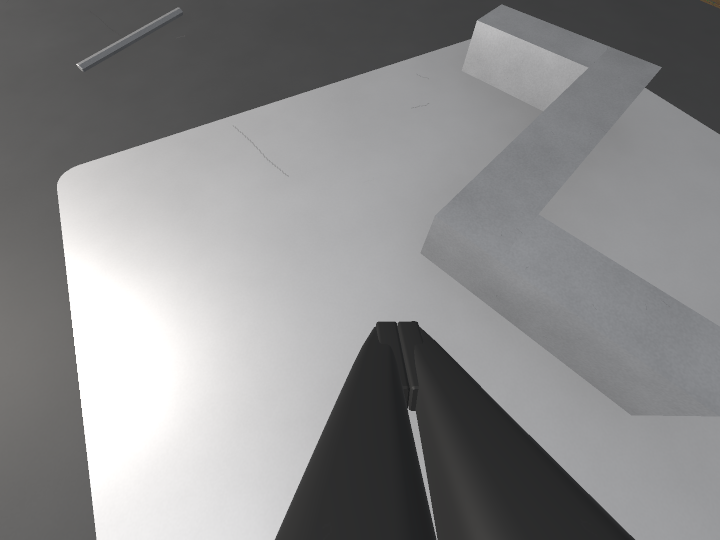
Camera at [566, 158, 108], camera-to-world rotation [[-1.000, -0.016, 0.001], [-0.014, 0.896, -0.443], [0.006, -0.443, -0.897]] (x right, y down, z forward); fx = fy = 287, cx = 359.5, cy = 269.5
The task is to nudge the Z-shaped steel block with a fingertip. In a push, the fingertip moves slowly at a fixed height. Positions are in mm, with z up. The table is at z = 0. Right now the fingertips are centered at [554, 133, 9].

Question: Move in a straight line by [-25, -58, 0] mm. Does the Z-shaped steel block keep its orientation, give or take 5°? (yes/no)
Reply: no

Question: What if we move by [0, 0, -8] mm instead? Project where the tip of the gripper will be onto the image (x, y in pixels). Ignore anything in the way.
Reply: [393, 336]
